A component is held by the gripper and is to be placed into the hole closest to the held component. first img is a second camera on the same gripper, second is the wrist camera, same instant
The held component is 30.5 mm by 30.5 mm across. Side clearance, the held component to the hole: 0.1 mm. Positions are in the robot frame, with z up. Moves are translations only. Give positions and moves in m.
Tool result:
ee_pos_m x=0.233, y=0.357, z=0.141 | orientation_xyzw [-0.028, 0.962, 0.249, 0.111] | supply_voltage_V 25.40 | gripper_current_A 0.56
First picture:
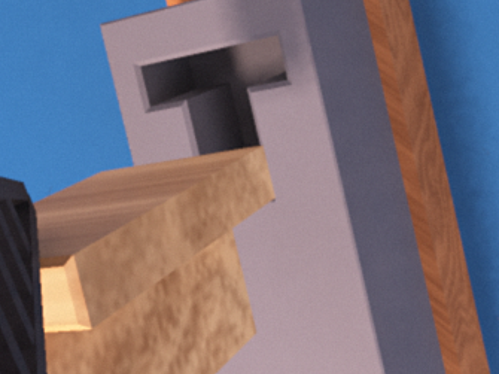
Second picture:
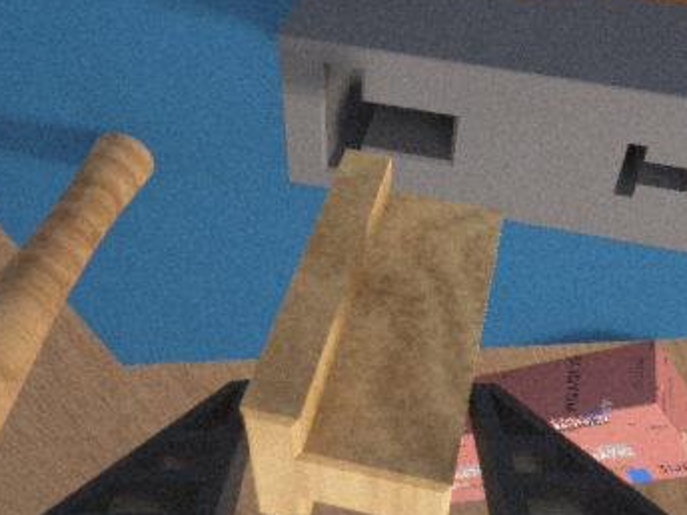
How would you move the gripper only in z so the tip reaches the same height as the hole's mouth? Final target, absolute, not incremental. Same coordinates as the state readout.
x=0.233, y=0.357, z=0.106

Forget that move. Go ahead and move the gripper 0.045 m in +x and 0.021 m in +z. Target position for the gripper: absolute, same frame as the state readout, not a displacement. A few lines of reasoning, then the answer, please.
Now at x=0.233, y=0.357, z=0.141
Move by x=0.045, y=0.000, z=0.021
x: 0.233 + 0.045 = 0.278
y: 0.357 + 0.000 = 0.357
z: 0.141 + 0.021 = 0.162
Final answer: x=0.278, y=0.357, z=0.162

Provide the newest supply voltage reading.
25.40 V
